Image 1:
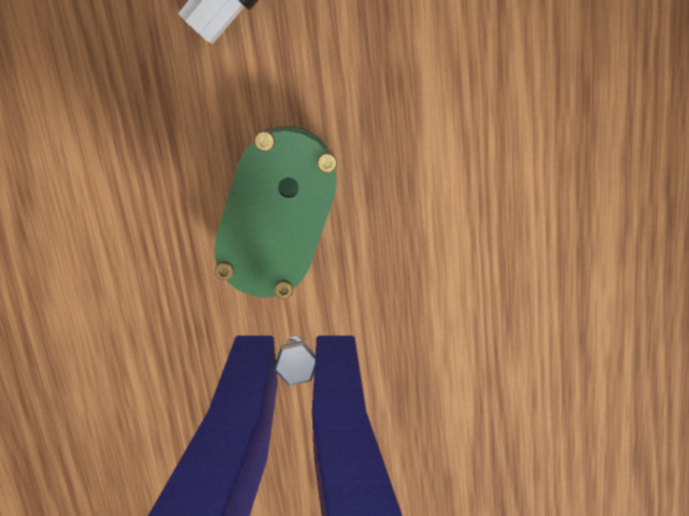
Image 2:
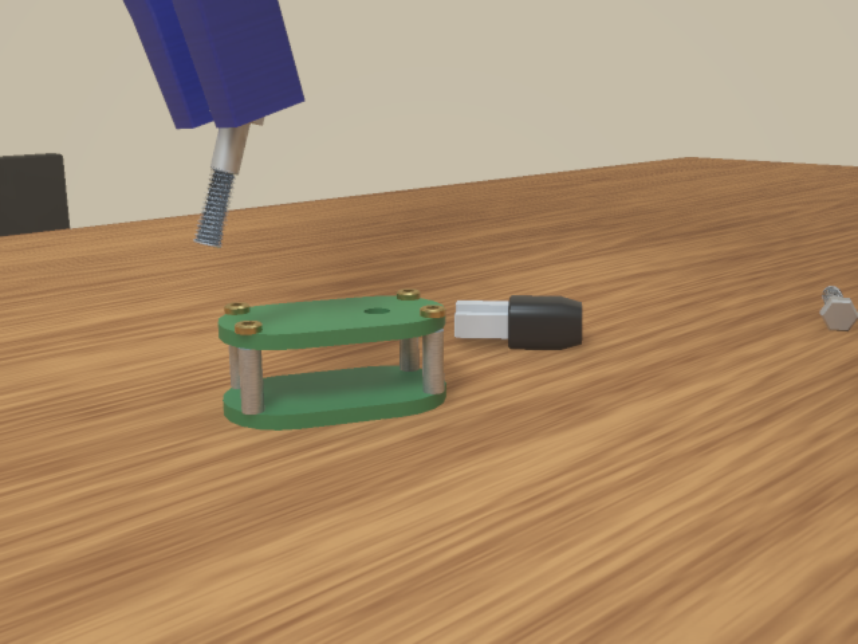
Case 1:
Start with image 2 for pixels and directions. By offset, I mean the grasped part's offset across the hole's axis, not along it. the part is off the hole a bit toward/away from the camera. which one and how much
toward, 22.4 mm
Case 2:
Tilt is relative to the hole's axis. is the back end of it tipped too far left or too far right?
right
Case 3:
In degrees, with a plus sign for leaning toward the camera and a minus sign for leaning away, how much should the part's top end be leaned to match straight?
+6°
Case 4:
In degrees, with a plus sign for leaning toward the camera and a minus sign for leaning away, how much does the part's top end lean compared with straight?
-6°
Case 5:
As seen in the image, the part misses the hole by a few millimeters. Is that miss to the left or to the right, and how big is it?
To the left, 35.9 mm
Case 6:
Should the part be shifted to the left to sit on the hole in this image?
No
